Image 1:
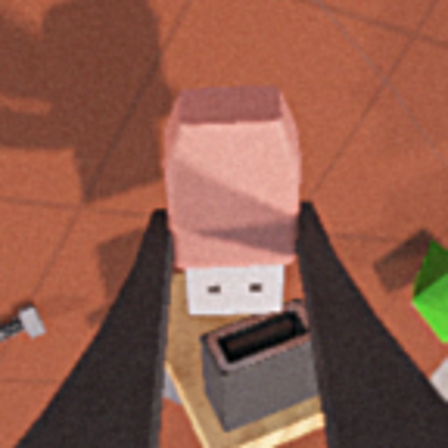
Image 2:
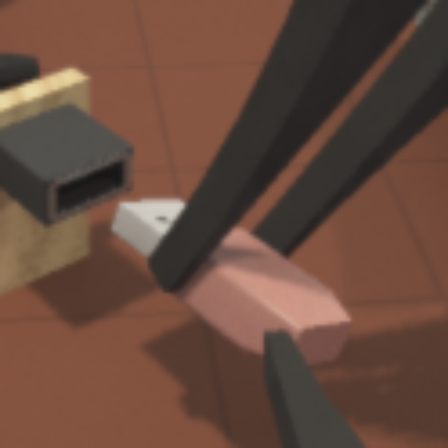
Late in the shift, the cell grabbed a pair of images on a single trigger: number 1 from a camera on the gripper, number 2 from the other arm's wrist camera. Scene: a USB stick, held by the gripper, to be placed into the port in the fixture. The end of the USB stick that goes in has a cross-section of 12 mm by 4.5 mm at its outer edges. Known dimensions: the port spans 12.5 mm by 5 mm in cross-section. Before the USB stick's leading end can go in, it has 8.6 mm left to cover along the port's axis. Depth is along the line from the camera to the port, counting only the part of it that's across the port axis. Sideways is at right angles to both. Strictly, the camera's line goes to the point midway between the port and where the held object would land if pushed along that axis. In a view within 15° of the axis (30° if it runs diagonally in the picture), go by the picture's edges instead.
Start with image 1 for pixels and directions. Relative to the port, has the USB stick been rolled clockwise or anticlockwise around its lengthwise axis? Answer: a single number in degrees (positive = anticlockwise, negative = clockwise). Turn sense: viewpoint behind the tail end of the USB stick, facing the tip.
-22

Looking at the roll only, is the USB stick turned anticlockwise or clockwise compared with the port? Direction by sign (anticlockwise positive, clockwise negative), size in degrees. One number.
-22

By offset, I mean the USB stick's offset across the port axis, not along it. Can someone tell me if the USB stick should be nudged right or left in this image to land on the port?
It should be nudged right.

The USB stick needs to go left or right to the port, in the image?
Right
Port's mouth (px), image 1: (262, 336)
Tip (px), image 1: (234, 300)
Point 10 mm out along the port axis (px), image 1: (262, 293)
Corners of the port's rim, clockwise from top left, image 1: (214, 338), (294, 307), (310, 333), (228, 365)
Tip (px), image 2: (145, 214)
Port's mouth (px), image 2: (90, 186)
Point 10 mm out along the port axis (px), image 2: (133, 219)
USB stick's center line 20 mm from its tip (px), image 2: (240, 284)
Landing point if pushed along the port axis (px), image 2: (109, 187)
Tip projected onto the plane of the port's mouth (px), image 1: (236, 337)

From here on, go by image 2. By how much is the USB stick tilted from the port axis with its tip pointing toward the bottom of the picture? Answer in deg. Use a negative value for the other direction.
1
